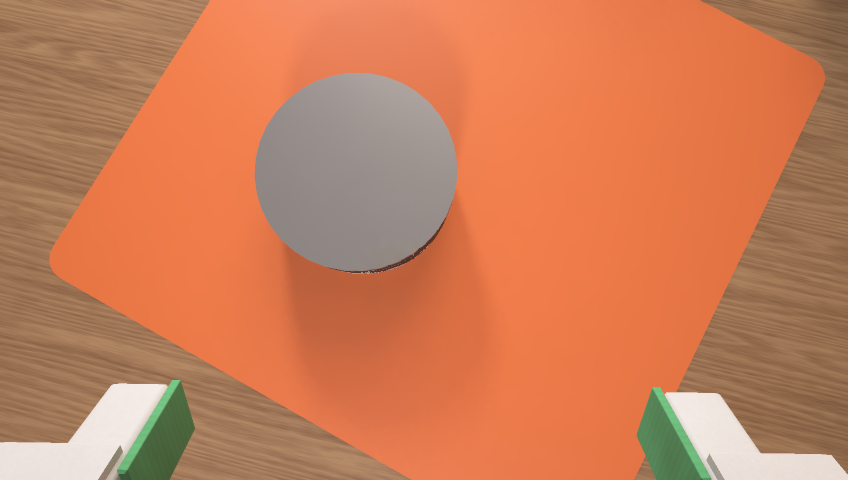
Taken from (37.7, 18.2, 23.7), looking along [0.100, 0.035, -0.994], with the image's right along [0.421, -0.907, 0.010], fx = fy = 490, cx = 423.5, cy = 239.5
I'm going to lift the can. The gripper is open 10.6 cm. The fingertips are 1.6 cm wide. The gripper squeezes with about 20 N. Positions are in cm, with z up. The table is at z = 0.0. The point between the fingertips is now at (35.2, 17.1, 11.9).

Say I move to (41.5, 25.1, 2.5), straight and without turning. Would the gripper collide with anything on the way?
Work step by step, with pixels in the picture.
Path of the gripper's tip: (416, 407) to (314, 146)
Height above the table: 11.9 cm to 2.5 cm
After 11.8 cm, a finger hits the can at (454, 188).
Answer: Yes.
